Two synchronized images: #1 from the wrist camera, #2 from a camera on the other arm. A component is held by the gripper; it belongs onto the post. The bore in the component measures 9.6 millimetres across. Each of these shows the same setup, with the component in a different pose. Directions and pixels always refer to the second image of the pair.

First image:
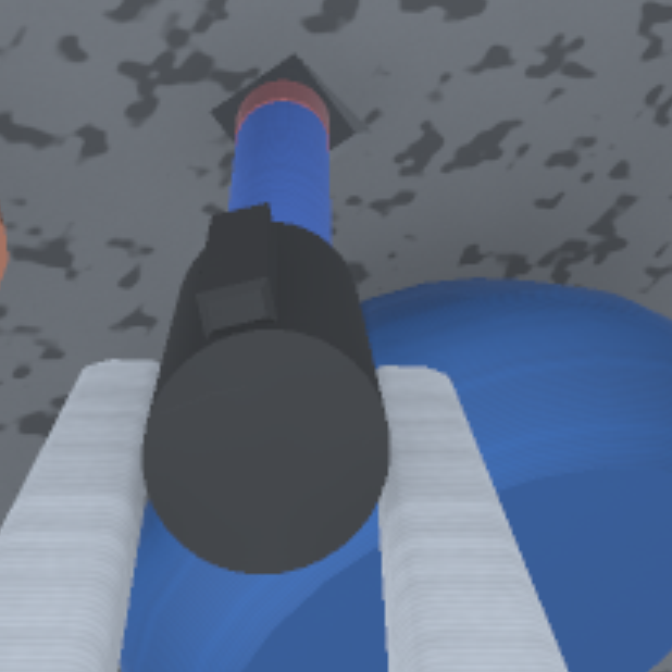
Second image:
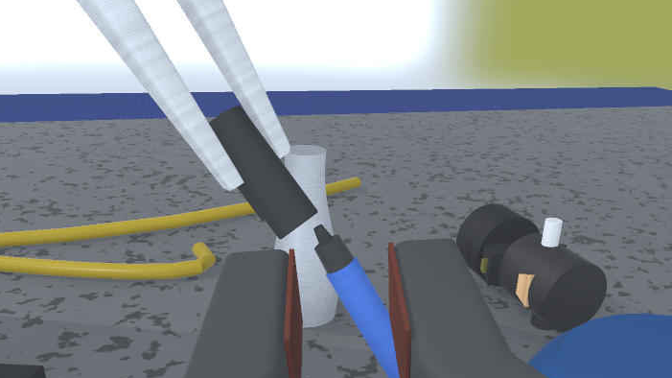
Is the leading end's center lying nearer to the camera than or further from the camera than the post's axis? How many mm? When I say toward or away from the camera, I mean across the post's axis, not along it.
Further, 6.0 mm

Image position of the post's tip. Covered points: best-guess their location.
[317, 226]

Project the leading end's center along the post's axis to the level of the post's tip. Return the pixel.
[302, 230]

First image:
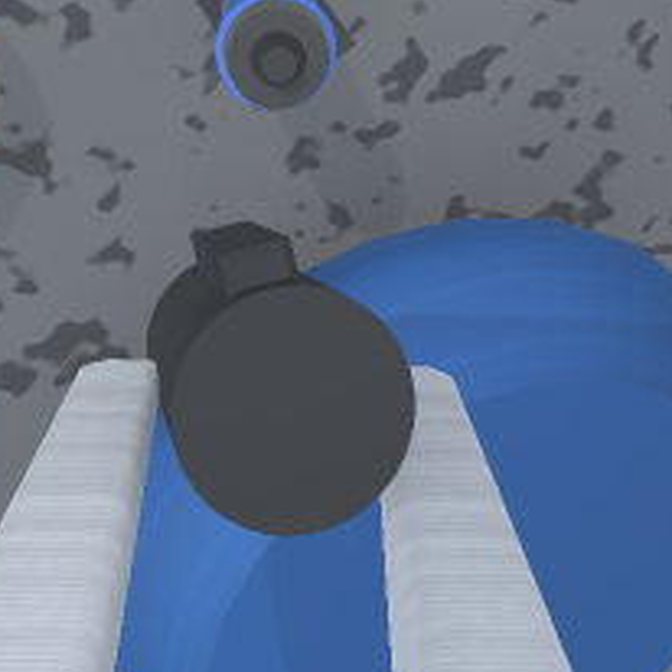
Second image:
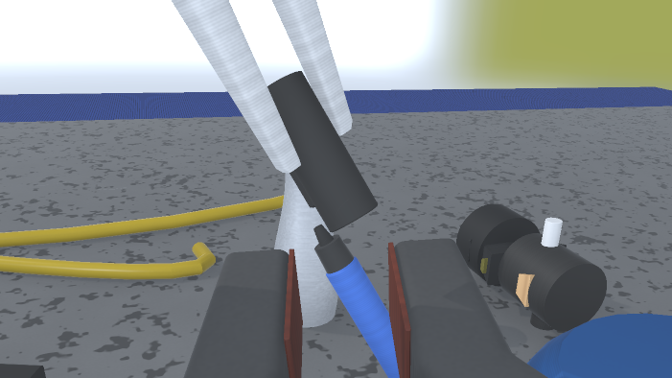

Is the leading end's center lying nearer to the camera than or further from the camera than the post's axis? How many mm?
Nearer, 17.9 mm

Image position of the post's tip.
[317, 226]

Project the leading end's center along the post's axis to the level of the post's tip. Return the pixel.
[356, 223]

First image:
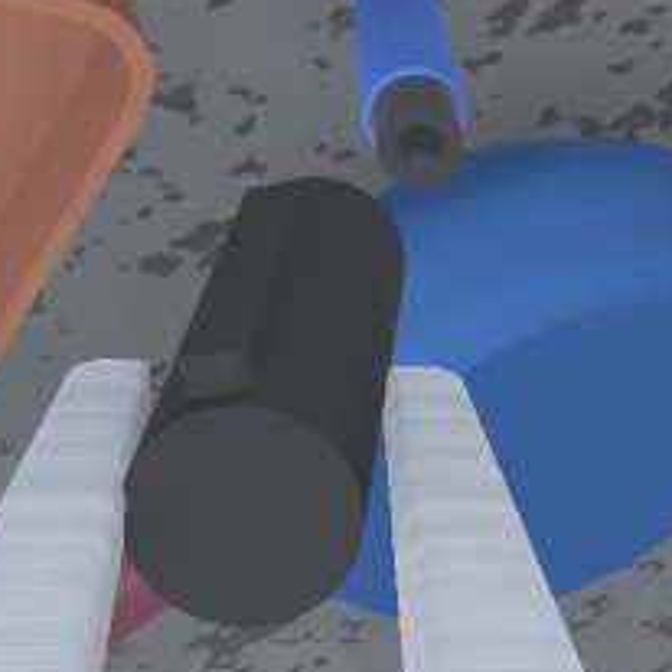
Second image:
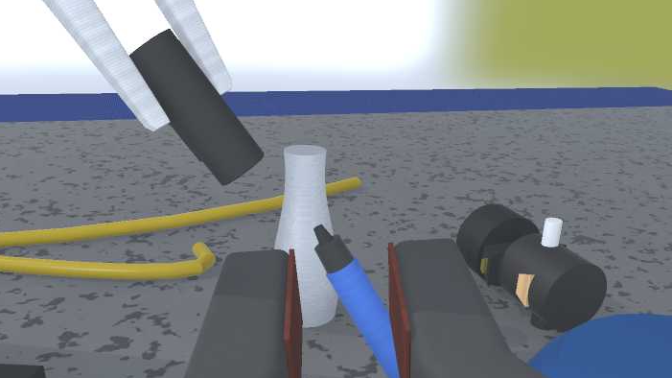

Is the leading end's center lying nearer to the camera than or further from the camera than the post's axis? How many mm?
Nearer, 3.6 mm

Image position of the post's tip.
[317, 226]

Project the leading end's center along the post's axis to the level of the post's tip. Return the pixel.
[290, 246]

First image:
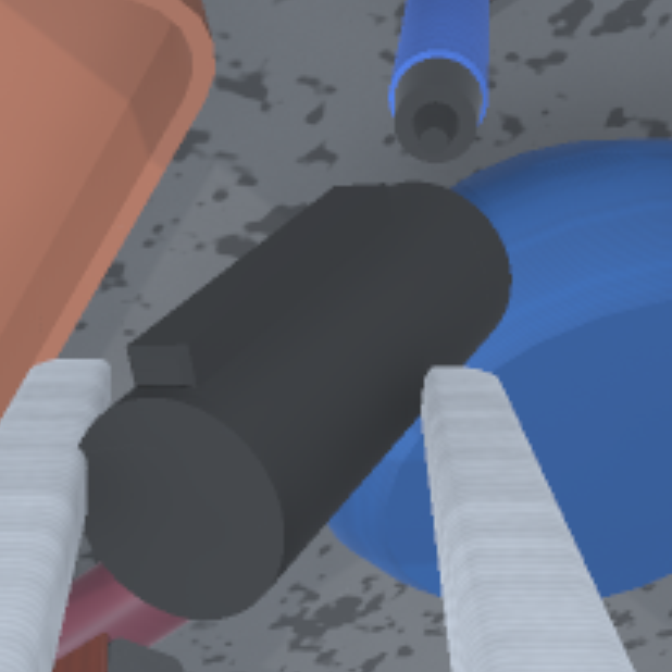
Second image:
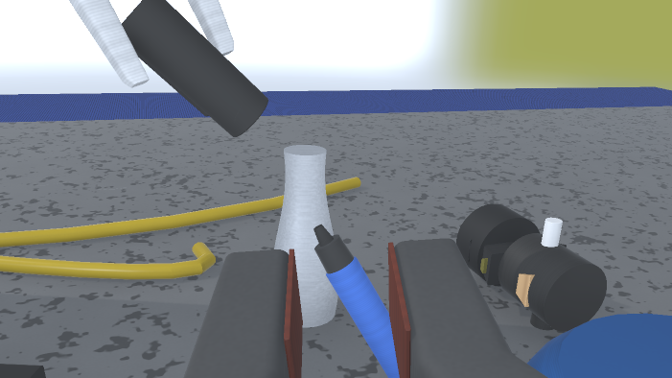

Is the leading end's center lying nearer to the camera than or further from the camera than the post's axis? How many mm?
Further, 1.7 mm

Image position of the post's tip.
[317, 226]

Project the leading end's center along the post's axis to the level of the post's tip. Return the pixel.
[315, 226]

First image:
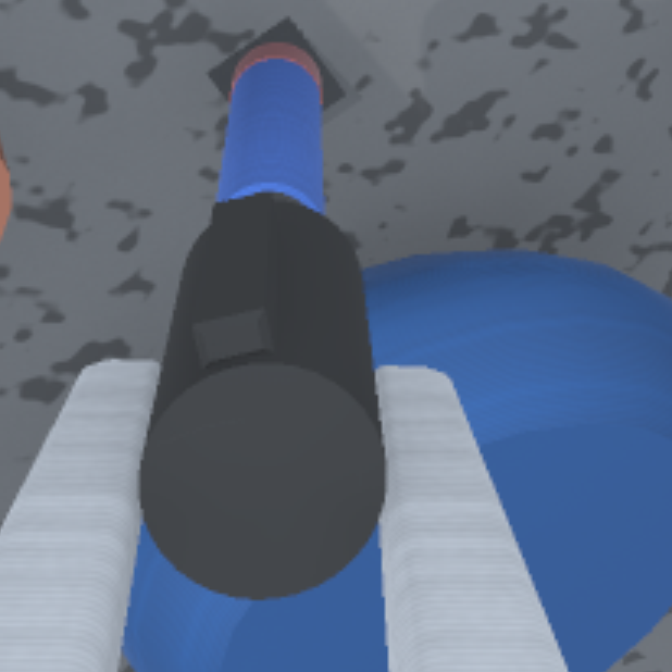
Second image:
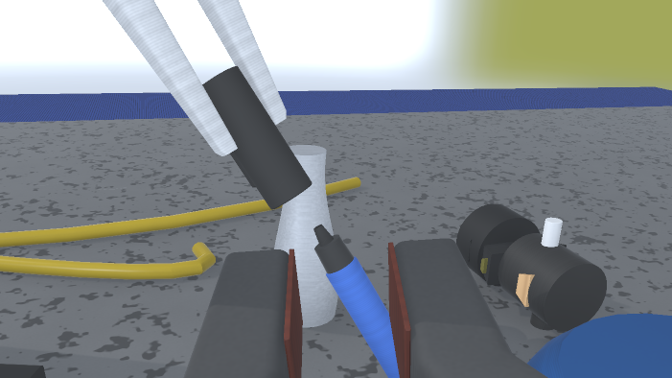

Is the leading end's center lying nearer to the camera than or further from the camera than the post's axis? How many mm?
Further, 3.9 mm

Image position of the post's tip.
[317, 226]

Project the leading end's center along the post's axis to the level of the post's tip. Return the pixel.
[310, 227]
